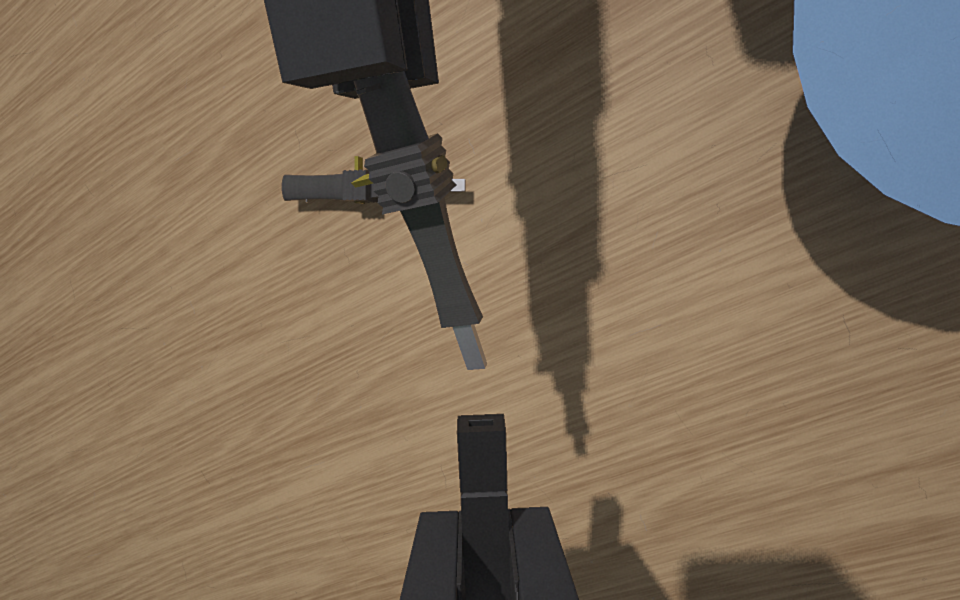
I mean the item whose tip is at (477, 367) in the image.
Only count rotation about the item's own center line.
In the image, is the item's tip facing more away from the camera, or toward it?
Away

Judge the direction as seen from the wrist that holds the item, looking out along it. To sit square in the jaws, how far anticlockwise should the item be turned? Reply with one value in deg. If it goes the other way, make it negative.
6
